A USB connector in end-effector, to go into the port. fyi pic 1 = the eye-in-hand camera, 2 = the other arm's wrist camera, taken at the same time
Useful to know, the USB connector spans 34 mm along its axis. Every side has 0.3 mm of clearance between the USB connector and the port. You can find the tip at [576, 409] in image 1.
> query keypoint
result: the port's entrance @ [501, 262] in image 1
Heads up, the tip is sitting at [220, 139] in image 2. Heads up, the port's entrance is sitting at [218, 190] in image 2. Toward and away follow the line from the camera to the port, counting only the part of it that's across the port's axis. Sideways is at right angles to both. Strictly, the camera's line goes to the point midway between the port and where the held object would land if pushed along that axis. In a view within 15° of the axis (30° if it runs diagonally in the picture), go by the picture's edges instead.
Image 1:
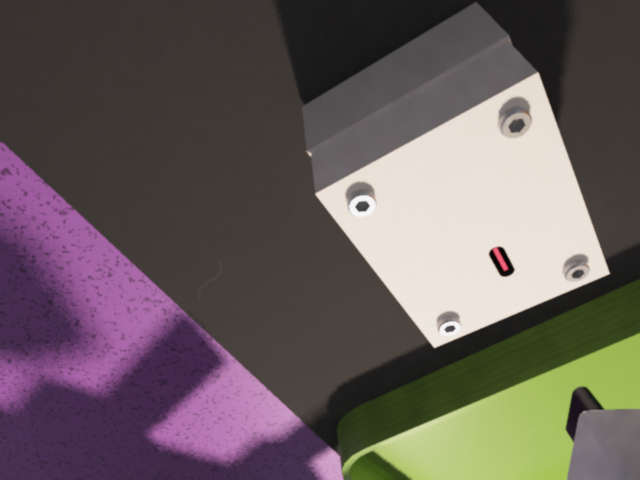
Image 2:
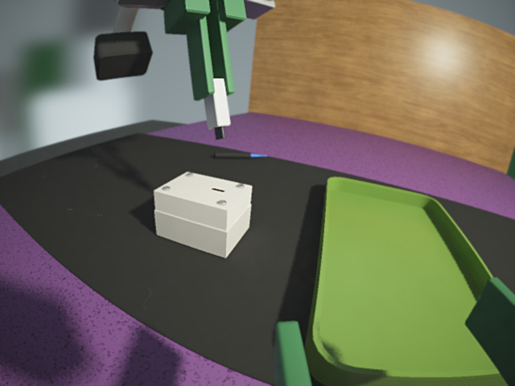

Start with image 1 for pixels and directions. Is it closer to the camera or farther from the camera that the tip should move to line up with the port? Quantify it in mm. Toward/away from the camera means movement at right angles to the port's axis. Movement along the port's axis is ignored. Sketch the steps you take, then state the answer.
Image 1: tip at [576, 409], port at [501, 262]
Image 2: tip at [220, 139], port at [218, 190]
Let g be the gap along the axis, d the offset away from image 1's camera, and s the offset to the right in image 1
s ≈ 0.2 mm
In image 1 it looks 23.0 mm out along the axis: 0.74 g + 0.67 d = 23.0
In image 2 it looks 28.6 mm out along the axis: 0.91 g - 0.18 d + 0.36 s = 28.6
Solving: g = 31.3 mm, d = -0.2 mm
Answer: 0.2 mm farther
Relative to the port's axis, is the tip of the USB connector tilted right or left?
Left
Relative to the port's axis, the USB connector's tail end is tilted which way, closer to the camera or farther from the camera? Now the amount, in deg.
17° closer
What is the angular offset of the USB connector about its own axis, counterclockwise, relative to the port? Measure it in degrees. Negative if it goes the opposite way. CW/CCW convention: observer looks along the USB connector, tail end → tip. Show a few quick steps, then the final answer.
Across its tip, its midline runs from [567, 409] to [585, 409]
Matched to the port, that would run from [568, 413] to [584, 405]
So it's rolled about 31° clockwise
Answer: -31
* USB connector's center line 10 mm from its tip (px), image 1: [614, 463]
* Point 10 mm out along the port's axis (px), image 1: [521, 301]
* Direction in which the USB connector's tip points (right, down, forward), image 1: [-0.04, -0.36, 0.93]
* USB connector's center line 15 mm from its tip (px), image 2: [216, 113]
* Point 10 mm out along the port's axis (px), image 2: [218, 174]
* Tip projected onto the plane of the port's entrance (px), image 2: [218, 189]
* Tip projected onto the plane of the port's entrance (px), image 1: [503, 261]
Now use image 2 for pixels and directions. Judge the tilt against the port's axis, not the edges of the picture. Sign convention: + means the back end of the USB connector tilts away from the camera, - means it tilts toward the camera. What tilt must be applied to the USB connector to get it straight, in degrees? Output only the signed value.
-14
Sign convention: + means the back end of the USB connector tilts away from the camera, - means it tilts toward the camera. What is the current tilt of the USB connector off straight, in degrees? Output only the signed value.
+14
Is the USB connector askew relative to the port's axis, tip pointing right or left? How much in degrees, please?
12° right
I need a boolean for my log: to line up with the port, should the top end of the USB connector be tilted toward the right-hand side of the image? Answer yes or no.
yes
